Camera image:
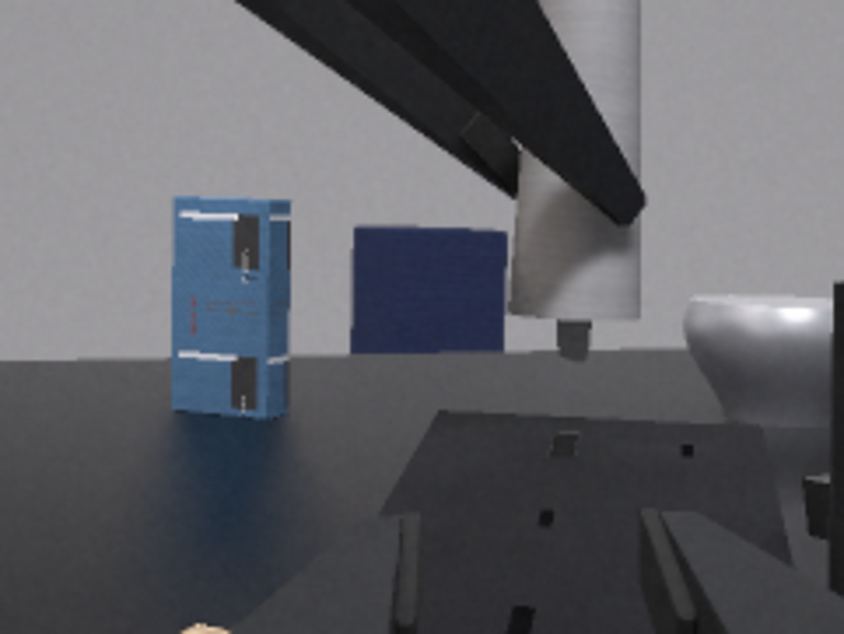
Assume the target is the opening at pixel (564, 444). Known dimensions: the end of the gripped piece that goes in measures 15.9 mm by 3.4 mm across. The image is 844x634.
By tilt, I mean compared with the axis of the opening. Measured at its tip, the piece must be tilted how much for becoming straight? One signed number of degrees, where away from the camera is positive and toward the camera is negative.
+8°
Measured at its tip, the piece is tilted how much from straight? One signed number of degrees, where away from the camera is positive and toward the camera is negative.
-8°
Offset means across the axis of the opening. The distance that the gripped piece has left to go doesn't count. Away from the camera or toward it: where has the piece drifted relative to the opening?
Away from it
